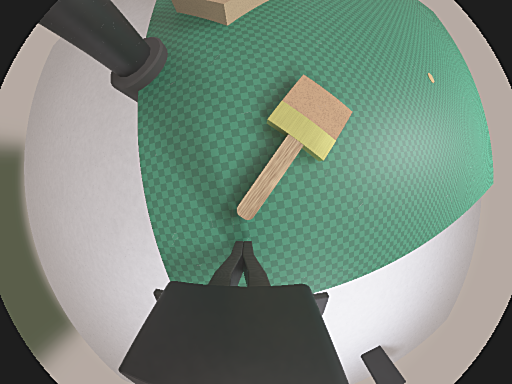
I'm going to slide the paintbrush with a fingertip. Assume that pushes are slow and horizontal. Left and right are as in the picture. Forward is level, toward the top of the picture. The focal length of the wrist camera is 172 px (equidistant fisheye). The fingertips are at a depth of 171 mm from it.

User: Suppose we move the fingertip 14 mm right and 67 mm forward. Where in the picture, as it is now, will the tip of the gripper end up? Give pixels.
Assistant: [257, 185]

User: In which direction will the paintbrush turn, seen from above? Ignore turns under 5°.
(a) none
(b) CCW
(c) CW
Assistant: c

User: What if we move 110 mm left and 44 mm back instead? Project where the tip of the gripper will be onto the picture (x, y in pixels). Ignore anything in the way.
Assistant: [157, 275]

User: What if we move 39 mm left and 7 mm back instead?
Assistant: [207, 254]

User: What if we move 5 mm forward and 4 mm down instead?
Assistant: [244, 244]
